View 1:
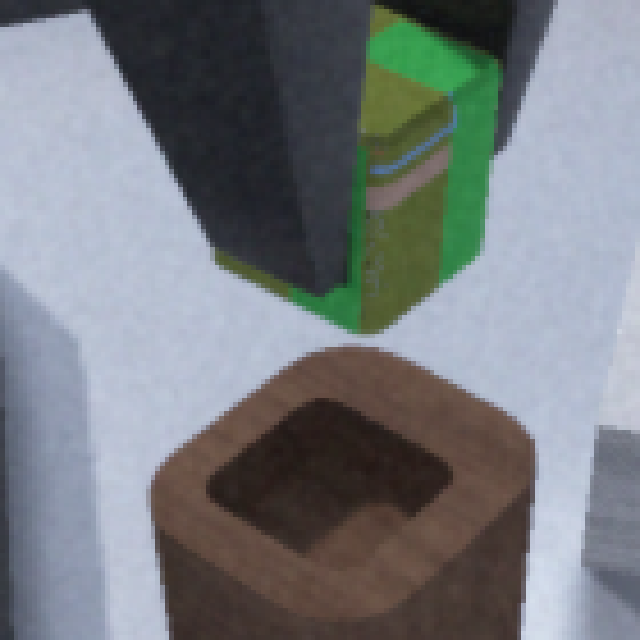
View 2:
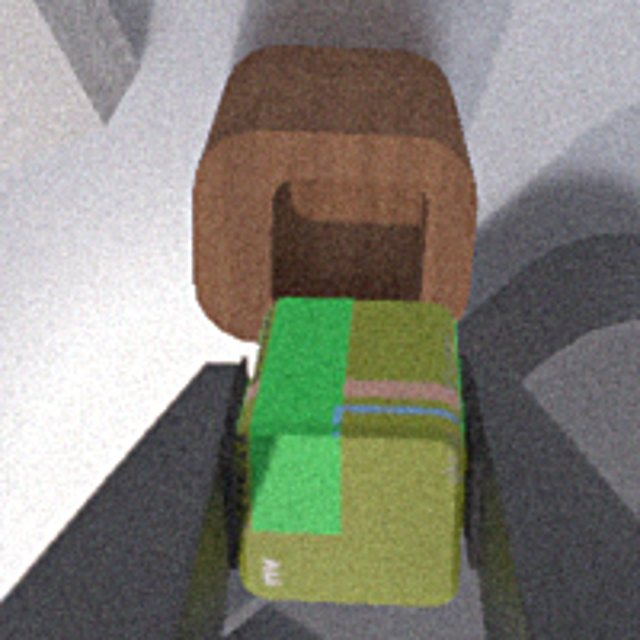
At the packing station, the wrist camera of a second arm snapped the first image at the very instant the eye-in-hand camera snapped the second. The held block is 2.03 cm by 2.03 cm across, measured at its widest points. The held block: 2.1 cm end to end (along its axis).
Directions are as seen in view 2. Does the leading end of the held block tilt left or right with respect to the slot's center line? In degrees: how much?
right, 3°

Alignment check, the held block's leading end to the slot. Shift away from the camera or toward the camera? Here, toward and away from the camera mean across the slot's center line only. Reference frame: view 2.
away

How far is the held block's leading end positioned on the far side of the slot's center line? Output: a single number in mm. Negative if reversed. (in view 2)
-4.5

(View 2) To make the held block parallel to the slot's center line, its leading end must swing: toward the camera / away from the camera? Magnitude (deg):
toward, 1°
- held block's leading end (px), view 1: (348, 258)
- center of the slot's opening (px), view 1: (330, 480)
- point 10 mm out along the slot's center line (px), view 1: (327, 414)
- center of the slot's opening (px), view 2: (347, 249)
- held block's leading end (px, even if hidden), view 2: (360, 376)
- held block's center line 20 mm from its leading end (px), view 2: (349, 516)
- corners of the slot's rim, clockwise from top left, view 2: (272, 177), (430, 184), (419, 318), (269, 312)
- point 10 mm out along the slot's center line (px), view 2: (347, 289)
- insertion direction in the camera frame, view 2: [0.00, -0.35, 0.94]
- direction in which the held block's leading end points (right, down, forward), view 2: [0.06, -0.33, 0.94]
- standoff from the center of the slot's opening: 33.8 mm
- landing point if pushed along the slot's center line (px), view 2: (358, 221)
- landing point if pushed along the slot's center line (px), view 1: (353, 504)
